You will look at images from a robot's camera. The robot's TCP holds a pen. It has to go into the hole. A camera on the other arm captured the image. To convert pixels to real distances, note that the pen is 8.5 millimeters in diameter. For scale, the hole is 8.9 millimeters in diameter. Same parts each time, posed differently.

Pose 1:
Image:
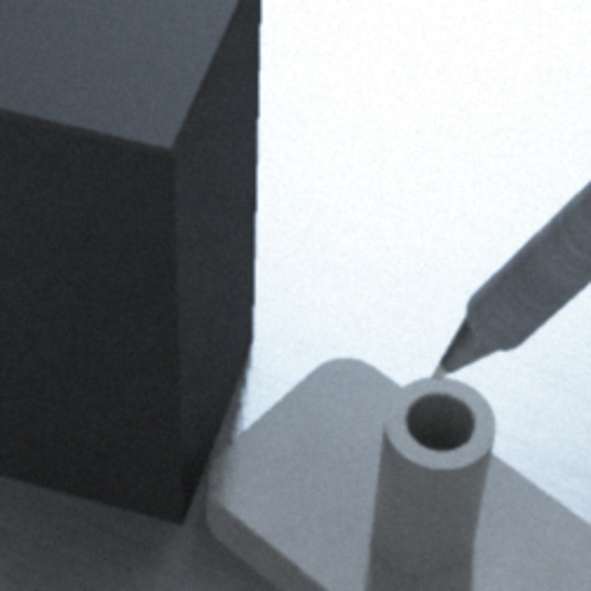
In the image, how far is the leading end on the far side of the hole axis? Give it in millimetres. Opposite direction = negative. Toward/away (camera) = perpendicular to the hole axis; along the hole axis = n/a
-1
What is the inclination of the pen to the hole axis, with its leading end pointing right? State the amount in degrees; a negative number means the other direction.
-22

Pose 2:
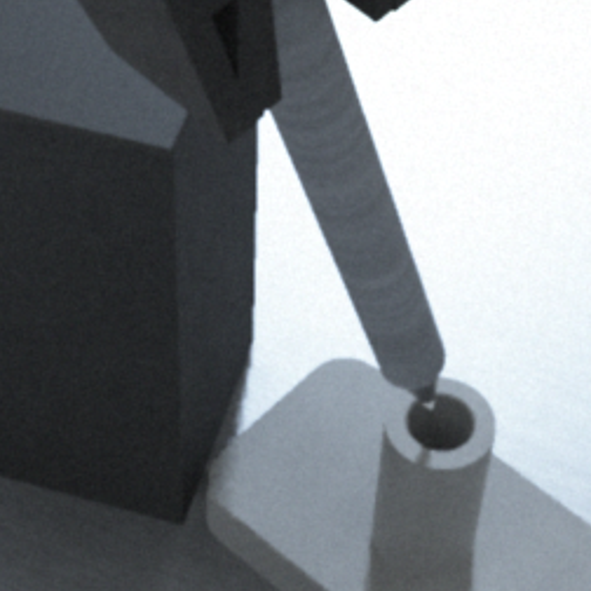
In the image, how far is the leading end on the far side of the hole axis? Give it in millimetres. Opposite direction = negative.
0
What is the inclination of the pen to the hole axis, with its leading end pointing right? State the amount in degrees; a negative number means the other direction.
11

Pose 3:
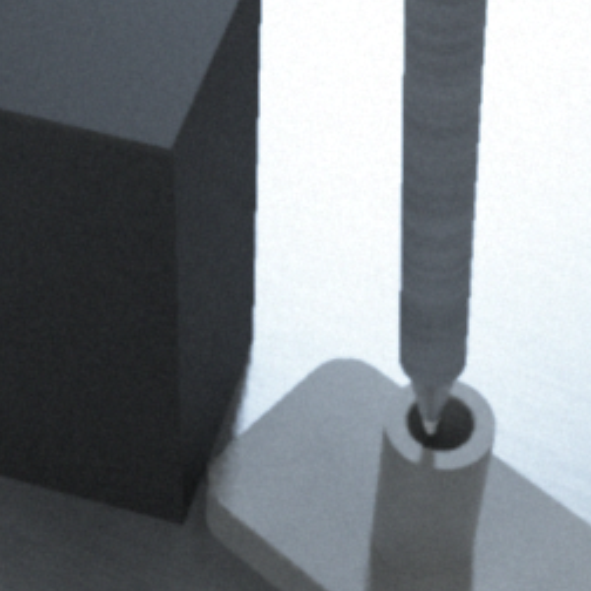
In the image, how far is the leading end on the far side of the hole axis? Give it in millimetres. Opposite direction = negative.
-2
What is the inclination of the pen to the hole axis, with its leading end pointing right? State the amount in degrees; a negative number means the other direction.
3

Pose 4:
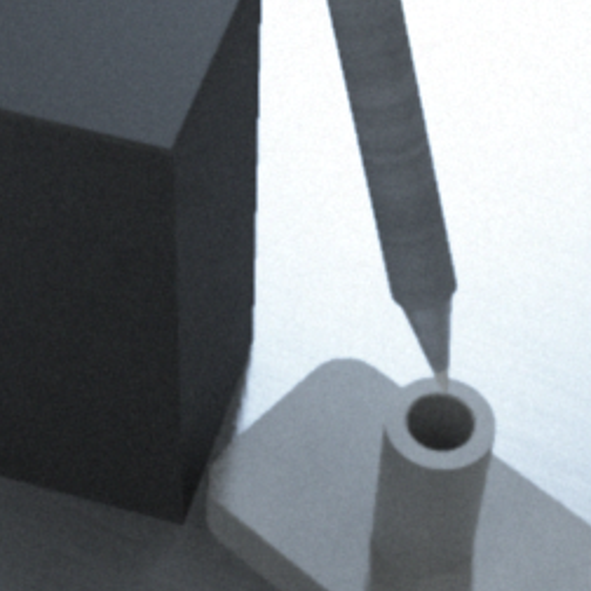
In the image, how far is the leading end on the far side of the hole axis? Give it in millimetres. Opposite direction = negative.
0
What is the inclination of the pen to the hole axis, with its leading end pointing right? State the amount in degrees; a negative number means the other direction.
15

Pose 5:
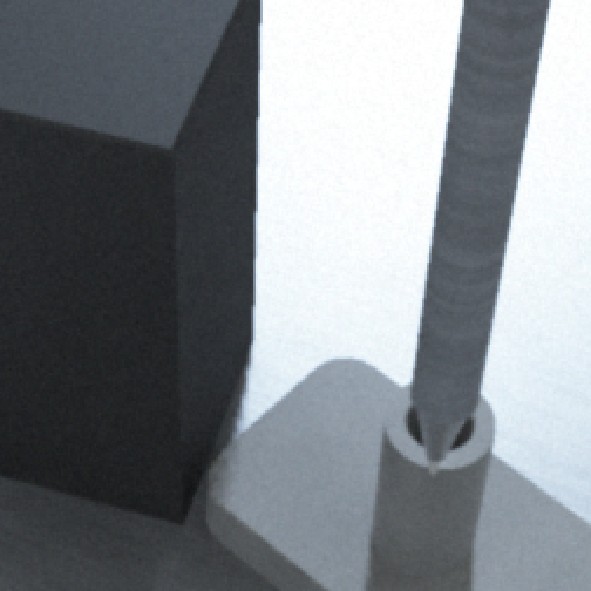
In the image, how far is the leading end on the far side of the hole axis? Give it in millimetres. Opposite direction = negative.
-8
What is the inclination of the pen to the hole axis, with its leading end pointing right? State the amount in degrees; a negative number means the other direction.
0

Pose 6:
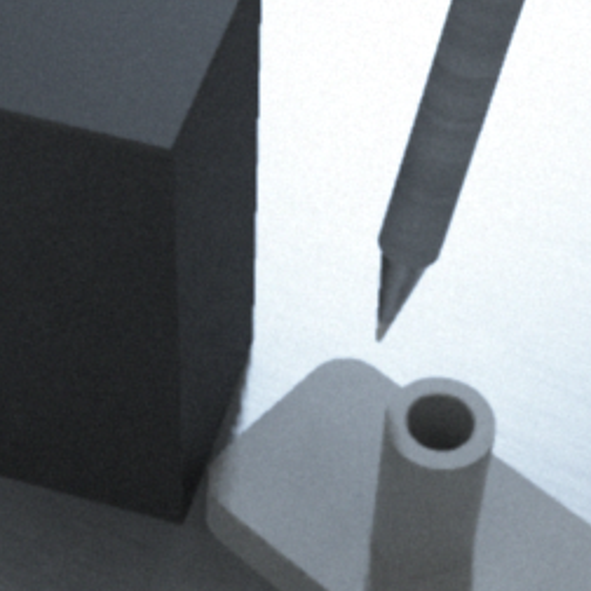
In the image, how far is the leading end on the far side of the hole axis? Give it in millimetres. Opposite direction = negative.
10
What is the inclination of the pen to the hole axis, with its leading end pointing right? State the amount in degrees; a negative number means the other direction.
-8

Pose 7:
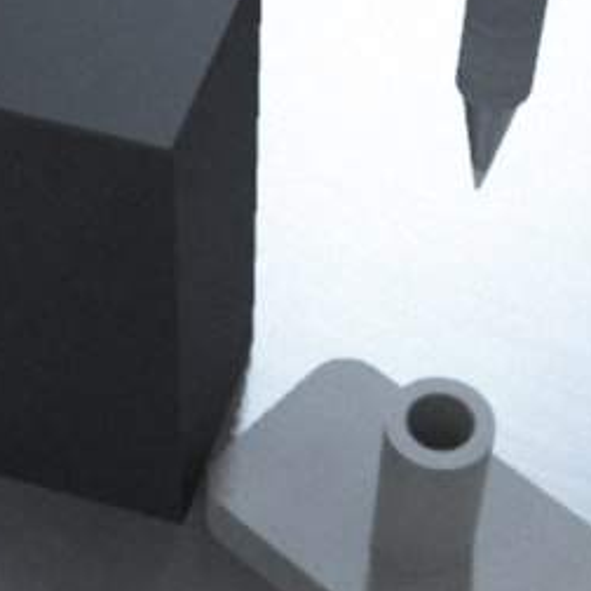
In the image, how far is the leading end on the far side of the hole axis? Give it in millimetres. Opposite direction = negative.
0
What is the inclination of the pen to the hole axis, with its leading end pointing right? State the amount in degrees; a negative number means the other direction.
0
